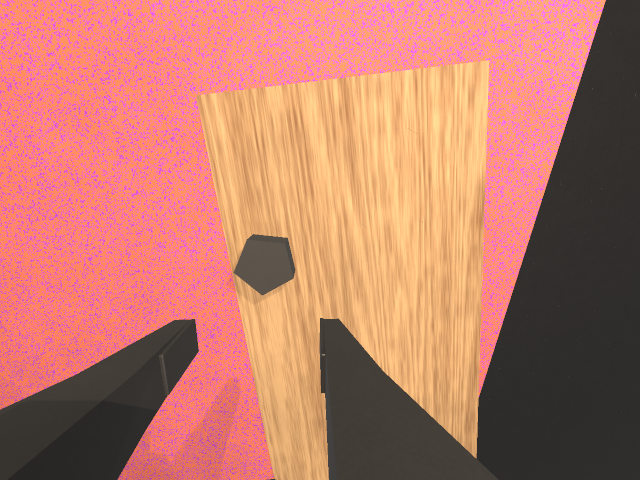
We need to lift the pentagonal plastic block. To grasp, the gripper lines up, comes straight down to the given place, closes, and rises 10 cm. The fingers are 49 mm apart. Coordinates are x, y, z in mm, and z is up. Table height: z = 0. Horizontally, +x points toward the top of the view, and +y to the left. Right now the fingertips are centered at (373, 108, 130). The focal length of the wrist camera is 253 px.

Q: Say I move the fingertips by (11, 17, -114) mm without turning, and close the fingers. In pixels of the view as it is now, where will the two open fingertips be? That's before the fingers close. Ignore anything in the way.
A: (237, 242) and (296, 242)

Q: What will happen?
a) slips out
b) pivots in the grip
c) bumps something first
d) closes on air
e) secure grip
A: e
